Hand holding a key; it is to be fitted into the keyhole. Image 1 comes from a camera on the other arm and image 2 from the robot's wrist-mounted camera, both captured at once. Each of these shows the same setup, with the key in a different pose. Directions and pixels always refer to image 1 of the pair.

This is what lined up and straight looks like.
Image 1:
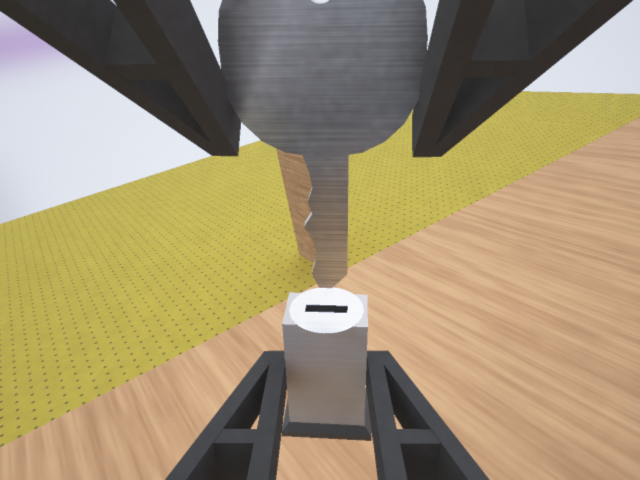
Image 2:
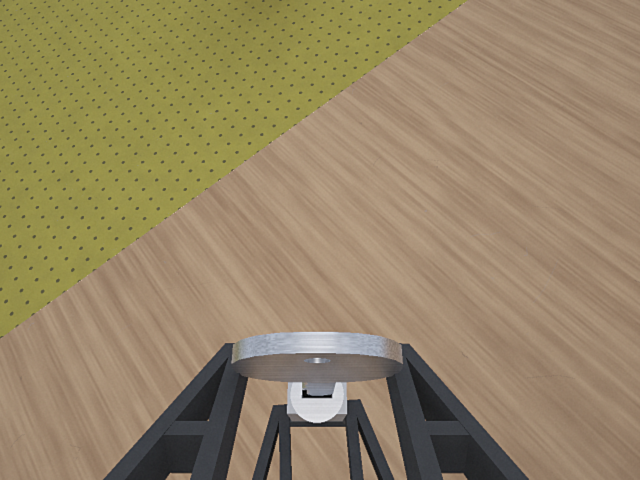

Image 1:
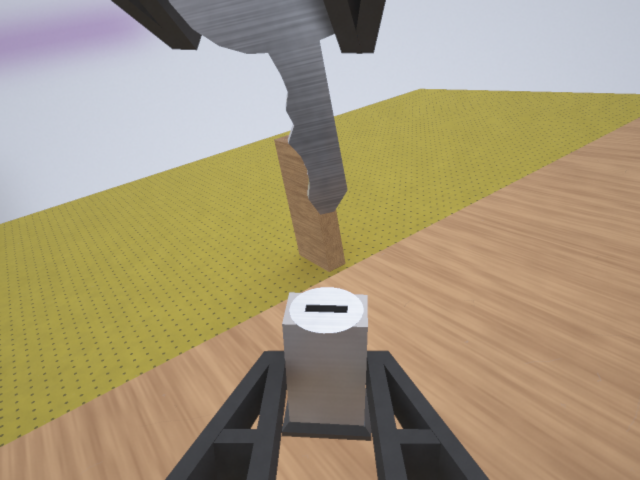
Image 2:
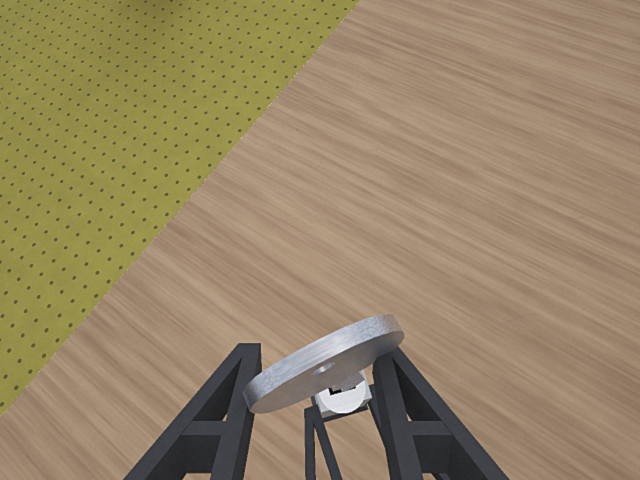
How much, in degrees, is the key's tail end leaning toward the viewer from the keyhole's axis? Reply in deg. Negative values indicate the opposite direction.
-0.5

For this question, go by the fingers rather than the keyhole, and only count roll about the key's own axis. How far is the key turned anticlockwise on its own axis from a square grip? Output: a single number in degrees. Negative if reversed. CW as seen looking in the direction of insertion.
26.0

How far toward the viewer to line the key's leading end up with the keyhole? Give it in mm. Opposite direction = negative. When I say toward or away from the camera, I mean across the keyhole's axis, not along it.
-2
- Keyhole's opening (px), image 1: (326, 308)
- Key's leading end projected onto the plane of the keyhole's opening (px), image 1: (328, 315)
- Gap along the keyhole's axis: 21 mm

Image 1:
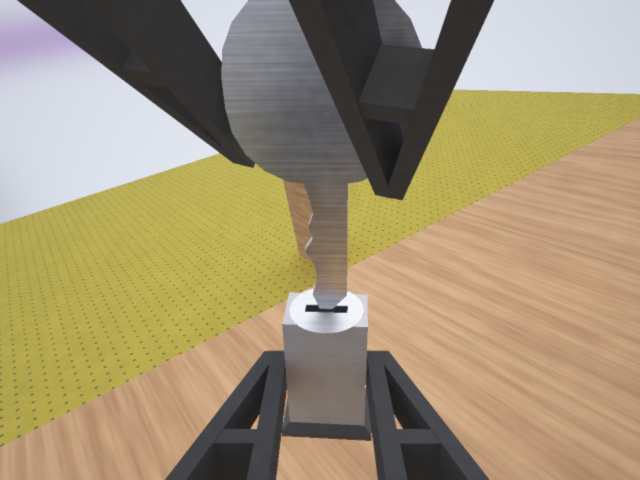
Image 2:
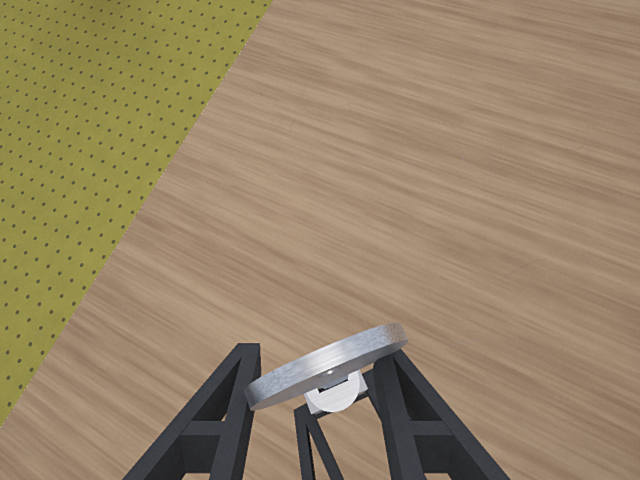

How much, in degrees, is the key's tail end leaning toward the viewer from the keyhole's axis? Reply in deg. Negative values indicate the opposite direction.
0.0

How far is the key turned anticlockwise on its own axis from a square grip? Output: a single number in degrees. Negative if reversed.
22.6

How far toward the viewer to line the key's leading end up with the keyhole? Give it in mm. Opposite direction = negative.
0
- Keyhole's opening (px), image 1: (326, 308)
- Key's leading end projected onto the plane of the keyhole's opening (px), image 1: (326, 308)
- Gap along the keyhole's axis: 1 mm

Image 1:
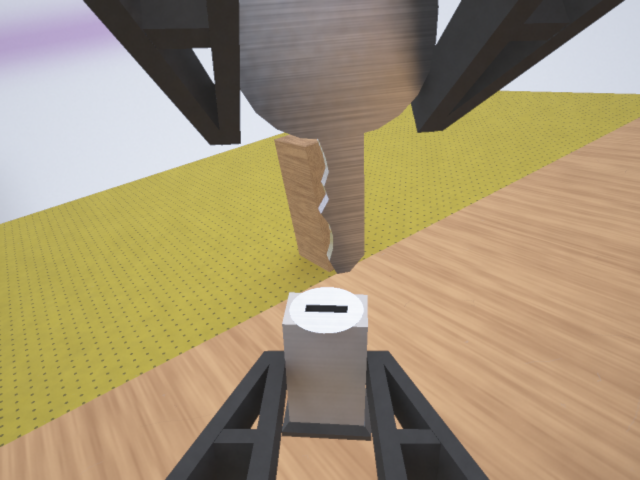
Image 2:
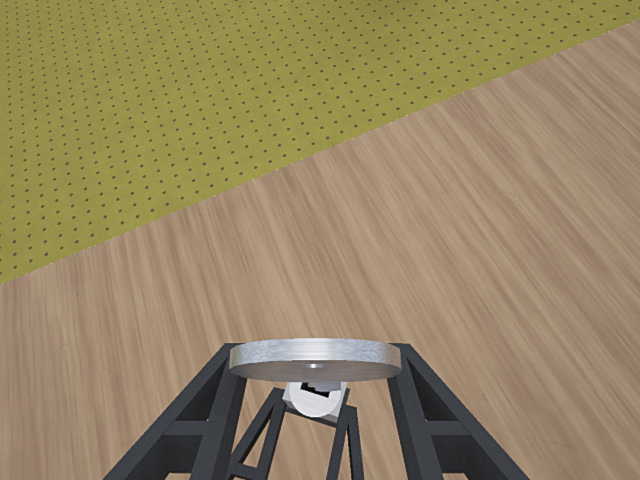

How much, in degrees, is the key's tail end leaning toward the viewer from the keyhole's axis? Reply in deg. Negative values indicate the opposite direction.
1.8

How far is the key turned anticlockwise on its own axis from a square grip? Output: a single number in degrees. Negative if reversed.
0.1

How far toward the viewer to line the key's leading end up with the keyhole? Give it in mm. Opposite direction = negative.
0
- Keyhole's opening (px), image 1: (326, 308)
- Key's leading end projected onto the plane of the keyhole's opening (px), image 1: (341, 308)
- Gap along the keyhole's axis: 8 mm

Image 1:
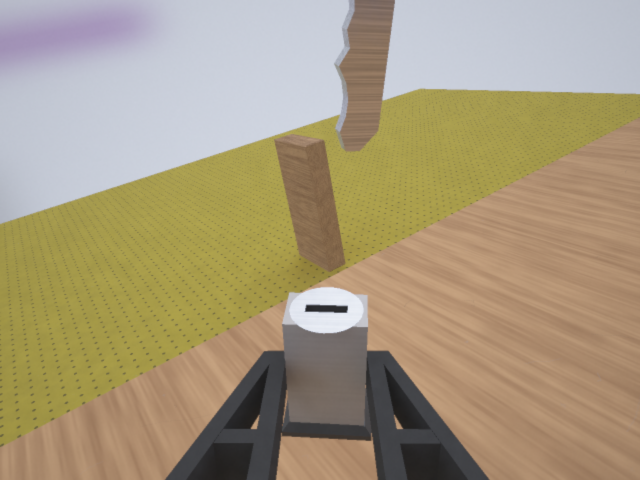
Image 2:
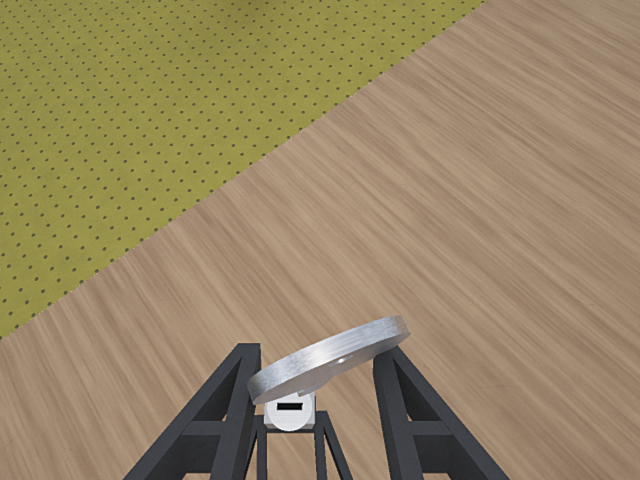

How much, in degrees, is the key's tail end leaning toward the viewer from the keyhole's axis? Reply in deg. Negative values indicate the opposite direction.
0.4

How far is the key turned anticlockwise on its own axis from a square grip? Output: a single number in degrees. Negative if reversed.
22.8

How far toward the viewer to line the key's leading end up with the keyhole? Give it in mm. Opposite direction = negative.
1
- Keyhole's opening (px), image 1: (326, 308)
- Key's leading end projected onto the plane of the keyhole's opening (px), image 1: (348, 306)
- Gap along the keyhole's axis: 30 mm
